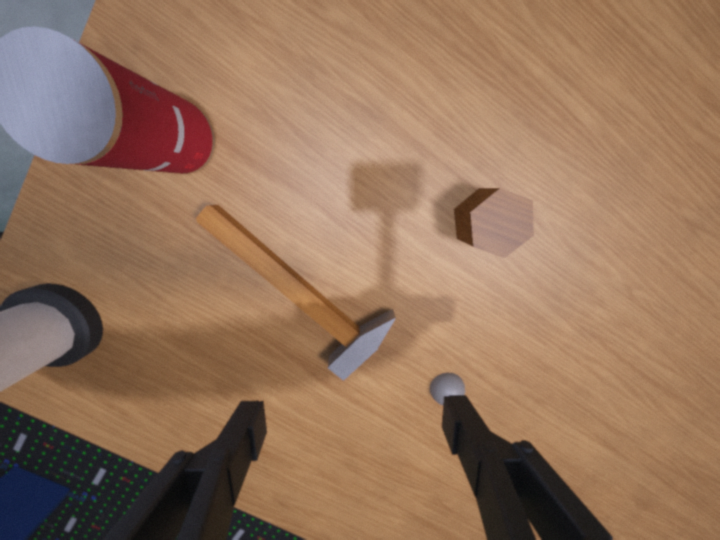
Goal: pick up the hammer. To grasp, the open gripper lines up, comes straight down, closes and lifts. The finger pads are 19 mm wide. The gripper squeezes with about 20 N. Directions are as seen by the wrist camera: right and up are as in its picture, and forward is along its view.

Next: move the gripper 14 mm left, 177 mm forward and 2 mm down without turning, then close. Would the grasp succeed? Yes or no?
Yes
